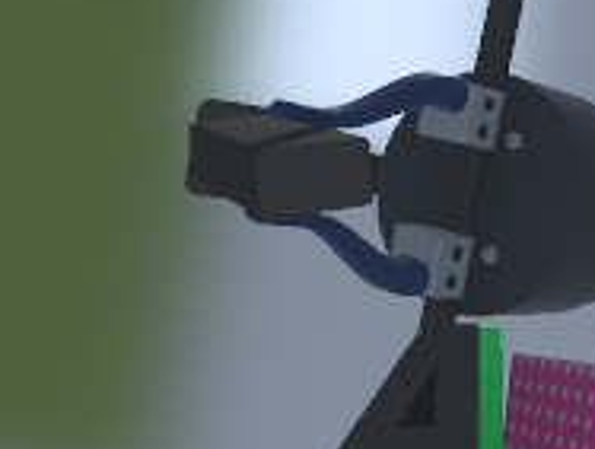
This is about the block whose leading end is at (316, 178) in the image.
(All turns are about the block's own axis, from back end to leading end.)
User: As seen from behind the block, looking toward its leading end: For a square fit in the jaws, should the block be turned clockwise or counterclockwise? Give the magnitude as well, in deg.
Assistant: counterclockwise, 18 degrees
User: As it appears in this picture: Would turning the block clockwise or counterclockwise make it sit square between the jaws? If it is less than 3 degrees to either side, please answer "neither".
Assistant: clockwise
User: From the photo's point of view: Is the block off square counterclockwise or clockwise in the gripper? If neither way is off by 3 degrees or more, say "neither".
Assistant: counterclockwise
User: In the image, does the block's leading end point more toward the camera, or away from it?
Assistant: toward
